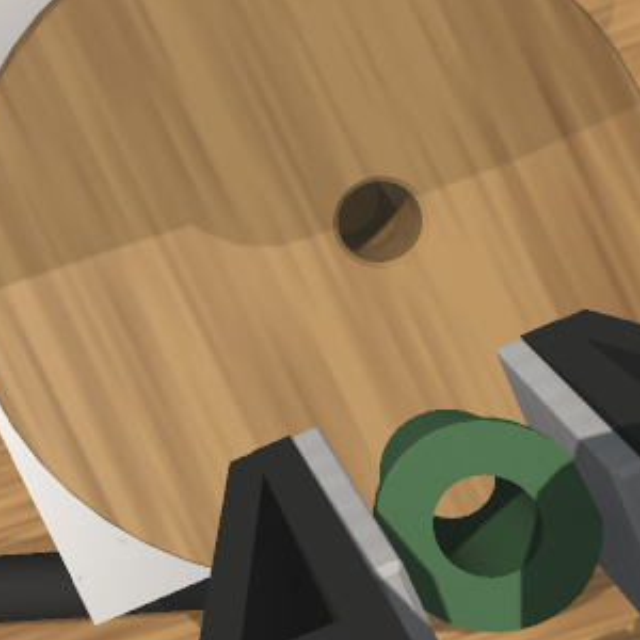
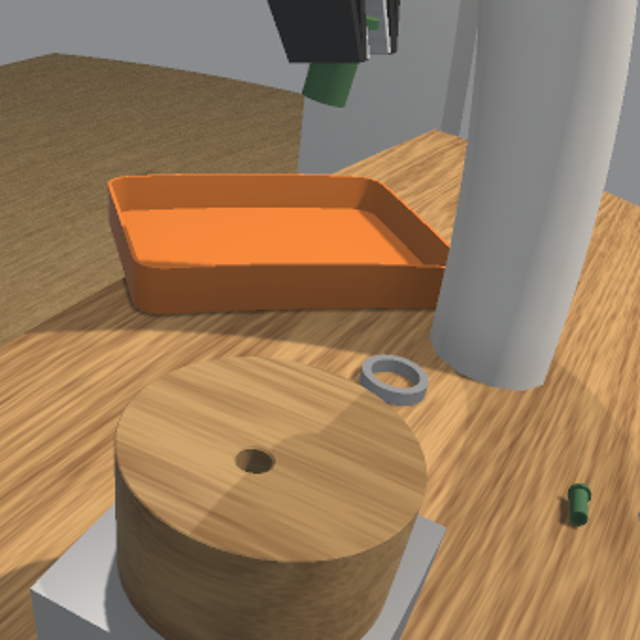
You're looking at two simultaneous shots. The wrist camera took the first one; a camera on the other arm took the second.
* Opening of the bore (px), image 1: (381, 222)
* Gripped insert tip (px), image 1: (449, 474)
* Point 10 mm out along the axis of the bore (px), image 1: (401, 234)
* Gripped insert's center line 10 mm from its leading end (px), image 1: (467, 499)
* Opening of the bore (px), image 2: (254, 459)
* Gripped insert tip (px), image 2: (323, 99)
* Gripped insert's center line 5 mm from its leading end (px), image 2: (330, 76)
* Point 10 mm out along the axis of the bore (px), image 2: (258, 426)
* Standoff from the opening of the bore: 85.2 mm
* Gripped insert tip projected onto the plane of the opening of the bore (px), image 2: (280, 429)
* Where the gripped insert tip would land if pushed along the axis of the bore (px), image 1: (262, 275)

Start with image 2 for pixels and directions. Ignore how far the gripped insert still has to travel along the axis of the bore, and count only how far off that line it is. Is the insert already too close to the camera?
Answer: No

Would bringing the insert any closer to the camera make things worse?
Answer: No

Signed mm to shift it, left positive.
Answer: 5.3 mm

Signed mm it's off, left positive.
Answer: -5.3 mm

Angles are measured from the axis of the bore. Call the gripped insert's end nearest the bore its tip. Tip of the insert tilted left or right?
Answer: Left

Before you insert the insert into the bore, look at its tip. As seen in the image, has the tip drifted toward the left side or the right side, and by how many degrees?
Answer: The left side, 10 degrees

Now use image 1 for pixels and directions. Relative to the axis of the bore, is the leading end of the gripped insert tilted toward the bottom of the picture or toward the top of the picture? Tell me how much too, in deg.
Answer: 7 degrees down

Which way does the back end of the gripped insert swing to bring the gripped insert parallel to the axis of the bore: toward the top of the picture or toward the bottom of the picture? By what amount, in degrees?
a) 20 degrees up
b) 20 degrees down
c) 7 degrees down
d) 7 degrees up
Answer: c
